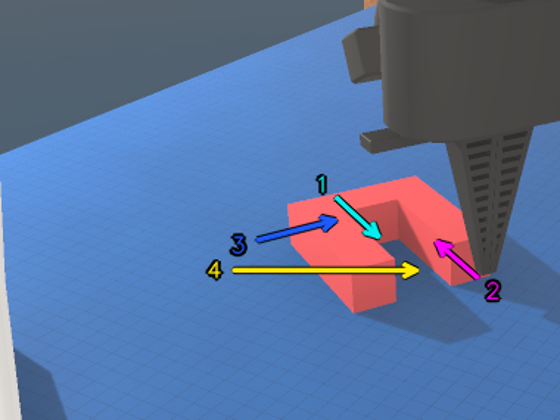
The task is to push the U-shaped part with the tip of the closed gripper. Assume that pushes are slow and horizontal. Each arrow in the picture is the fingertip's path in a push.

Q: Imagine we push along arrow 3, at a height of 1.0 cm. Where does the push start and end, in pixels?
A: From [258, 239] to [334, 220]

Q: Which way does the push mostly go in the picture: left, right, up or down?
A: right

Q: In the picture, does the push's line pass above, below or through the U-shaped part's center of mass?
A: Above it

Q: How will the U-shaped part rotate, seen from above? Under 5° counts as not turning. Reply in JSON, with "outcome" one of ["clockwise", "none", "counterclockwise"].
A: {"outcome": "clockwise"}
